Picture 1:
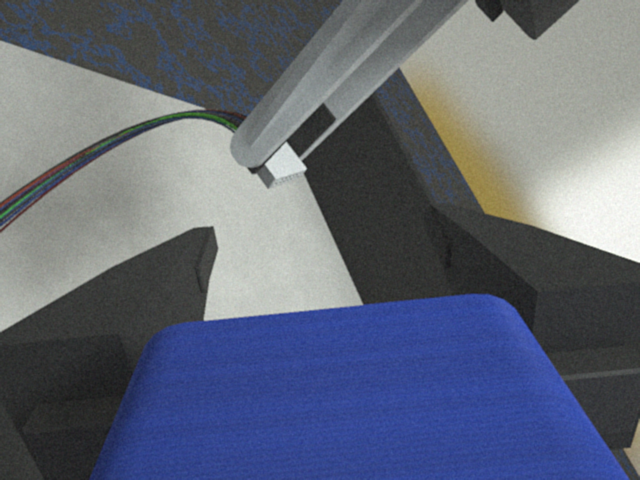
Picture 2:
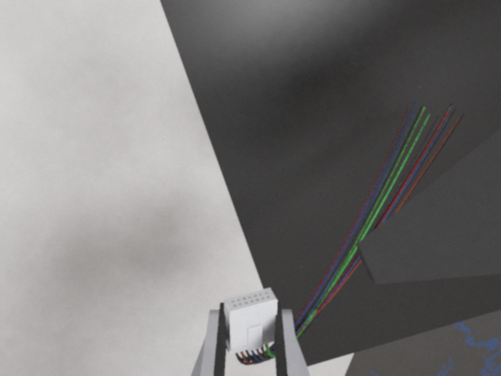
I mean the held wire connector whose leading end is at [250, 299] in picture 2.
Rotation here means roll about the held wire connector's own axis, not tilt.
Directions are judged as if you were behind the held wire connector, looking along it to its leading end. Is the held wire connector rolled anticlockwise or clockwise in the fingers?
clockwise

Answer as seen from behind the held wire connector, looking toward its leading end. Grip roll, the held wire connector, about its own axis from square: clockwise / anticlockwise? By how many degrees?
clockwise, 20°

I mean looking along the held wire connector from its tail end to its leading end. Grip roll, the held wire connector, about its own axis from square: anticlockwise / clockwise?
clockwise

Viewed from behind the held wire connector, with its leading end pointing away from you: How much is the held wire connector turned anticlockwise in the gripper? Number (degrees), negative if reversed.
-20
